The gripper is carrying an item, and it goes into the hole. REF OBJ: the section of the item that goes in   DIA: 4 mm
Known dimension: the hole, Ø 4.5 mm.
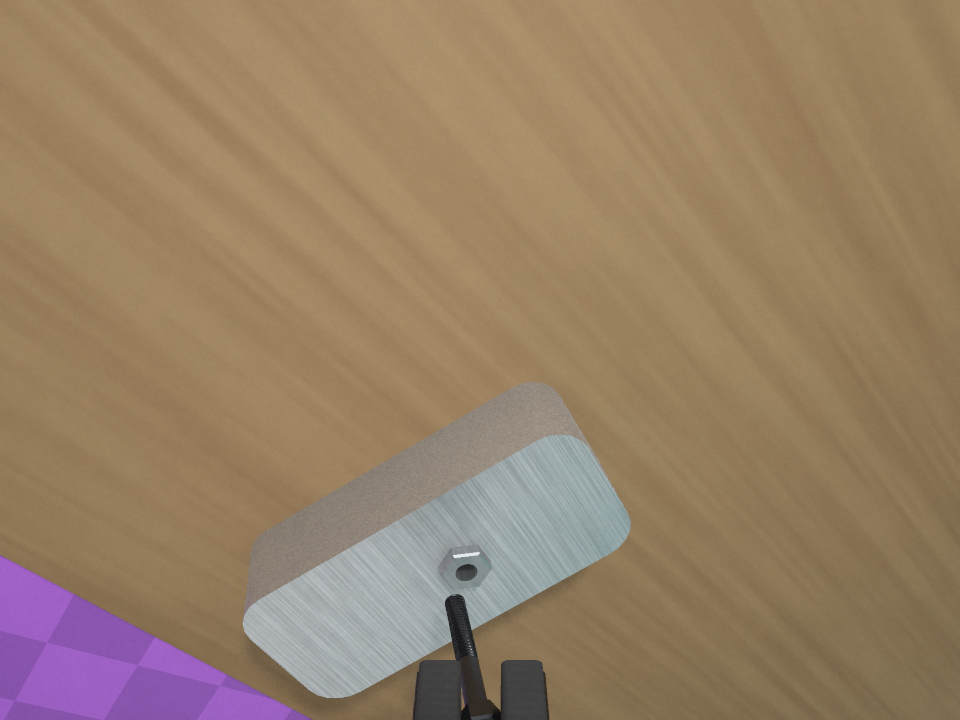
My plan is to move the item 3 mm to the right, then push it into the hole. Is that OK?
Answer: Yes. It's already straight, so go ahead.
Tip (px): [454, 601]
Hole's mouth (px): [466, 572]
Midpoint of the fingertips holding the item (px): [480, 697]
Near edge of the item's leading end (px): [452, 593]
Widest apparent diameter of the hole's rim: 23 px
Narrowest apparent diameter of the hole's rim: 16 px
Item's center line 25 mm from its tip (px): [478, 716]
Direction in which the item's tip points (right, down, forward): [-0.19, -0.46, 0.87]
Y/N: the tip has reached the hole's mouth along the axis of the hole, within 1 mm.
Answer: No
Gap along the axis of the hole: 7 mm
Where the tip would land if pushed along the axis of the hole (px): [449, 576]
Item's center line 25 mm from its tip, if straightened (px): [478, 716]
